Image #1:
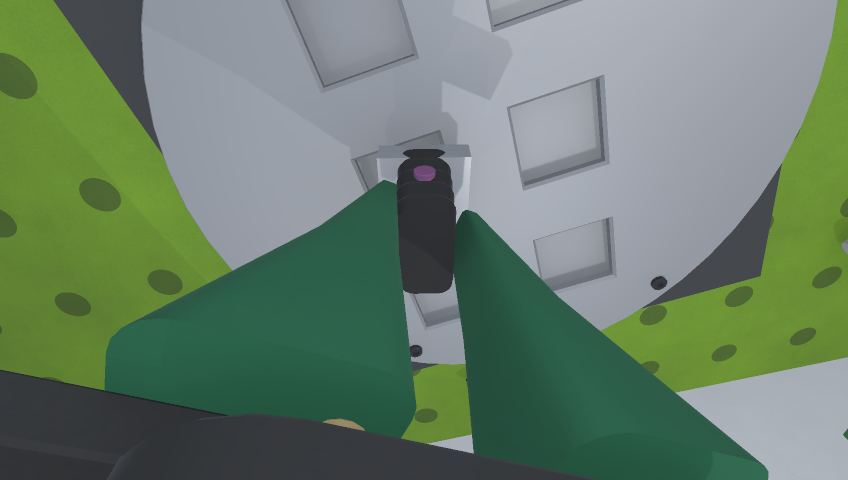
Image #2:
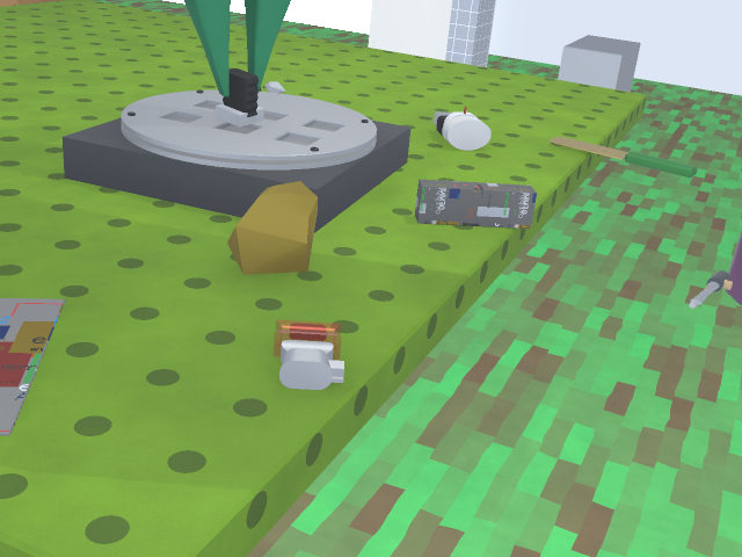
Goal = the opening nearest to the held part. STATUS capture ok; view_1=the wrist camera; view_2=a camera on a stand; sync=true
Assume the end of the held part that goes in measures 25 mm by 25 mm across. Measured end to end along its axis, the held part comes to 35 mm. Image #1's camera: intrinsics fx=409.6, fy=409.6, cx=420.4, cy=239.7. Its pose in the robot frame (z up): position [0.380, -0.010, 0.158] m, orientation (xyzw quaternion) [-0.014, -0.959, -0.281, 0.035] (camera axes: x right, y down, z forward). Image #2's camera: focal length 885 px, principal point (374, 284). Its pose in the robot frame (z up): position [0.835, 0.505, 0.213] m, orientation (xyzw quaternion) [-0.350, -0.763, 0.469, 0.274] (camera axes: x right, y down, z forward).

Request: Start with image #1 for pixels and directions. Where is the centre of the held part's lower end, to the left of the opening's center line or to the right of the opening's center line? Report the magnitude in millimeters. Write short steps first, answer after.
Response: Leading end at (424, 182), opening at (409, 185)
Gap along the axis ≈ 4.6 mm
Pushed straight in, it lands at (422, 176)
Its miss has a component of 14.5 px right
Scale that way ≈ 3.21 px/mm
Offset = 14.5 / 3.21 = 4.5 mm
=> 4.5 mm right

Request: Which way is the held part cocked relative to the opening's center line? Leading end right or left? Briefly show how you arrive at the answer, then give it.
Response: Leading end at (424, 182)
30 mm back along its center line: (425, 242)
If it were straight, that would be at (434, 235)
The difference has a component of 10.0 px left
At about 4.15 px/mm, that's 10.0 / 4.15 = 2.4 mm
Its tail end leans asin(2.4 / 30) = 5° that way, so its leading end points right
=> Right

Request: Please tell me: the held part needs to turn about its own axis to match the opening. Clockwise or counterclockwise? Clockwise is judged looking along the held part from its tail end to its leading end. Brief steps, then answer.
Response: Across its leading end, its midline runs from (384, 182) to (463, 181)
Matched to the opening, that would run from (386, 192) to (462, 171)
So it's rolled about 17° clockwise
=> Counterclockwise

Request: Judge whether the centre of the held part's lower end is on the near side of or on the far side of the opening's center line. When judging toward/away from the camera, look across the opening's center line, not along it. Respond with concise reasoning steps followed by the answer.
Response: Image #1: leading end at (424, 182), opening at (409, 185)
Image #2: leading end at (239, 119), opening at (238, 127)
Let g be the gap along the axis, d the offset away from image #1's camera, and s the offset to the right in image #1
s ≈ 4.5 mm
In image #1 it looks -0.5 mm out along the axis: 0.43 g + 0.9 d - 0.04 s = -0.5
In image #2 it looks 5.7 mm out along the axis: 0.97 g - 0.16 d + 0.2 s = 5.7
Solving: g = 4.5 mm, d = -2.5 mm
=> Near side

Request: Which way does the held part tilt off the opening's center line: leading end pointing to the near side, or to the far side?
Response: Near side

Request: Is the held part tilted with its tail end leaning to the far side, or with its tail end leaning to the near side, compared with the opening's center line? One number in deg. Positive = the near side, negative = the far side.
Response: -4

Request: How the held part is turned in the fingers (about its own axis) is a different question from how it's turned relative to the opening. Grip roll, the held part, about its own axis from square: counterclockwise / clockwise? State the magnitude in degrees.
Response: 24° counterclockwise
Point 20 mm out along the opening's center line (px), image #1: (413, 217)
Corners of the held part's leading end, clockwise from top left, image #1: (381, 145), (465, 144), (461, 214), (387, 215)
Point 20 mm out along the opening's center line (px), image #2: (239, 100)
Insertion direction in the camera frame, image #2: [-0.09, 0.91, 0.41]
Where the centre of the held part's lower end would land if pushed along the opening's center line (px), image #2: (239, 125)

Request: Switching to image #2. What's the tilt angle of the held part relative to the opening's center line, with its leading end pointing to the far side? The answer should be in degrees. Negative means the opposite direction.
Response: +6

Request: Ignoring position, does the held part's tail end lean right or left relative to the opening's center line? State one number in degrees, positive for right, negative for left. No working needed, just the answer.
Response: 0
